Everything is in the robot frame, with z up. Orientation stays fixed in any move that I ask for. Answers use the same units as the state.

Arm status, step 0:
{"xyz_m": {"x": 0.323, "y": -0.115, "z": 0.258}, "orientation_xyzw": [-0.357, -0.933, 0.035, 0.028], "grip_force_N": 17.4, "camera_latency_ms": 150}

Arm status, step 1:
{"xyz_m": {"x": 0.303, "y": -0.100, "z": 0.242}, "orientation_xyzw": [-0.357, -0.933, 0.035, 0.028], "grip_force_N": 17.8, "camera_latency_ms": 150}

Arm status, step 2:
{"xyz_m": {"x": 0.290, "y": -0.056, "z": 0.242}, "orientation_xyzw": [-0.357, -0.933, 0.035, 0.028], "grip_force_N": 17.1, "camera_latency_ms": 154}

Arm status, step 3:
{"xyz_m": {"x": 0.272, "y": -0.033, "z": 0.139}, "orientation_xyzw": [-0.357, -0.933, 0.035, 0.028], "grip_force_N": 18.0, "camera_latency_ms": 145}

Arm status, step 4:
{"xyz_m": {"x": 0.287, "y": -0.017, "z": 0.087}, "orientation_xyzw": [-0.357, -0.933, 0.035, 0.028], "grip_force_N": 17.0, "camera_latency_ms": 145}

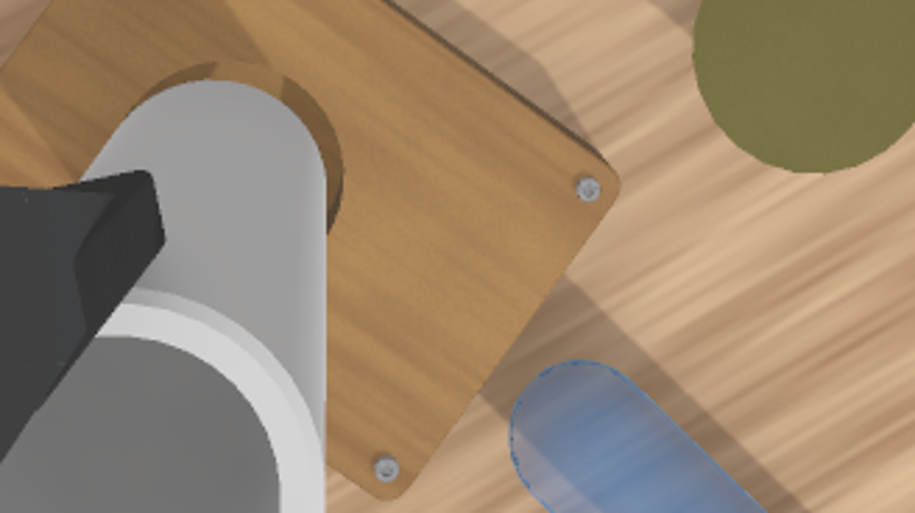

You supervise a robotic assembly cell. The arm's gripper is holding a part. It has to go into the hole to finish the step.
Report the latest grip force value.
17.0 N
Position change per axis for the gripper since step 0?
{"x": -0.036, "y": 0.098, "z": -0.171}
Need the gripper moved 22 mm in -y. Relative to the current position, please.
{"x": 0.000, "y": -0.022, "z": 0.000}
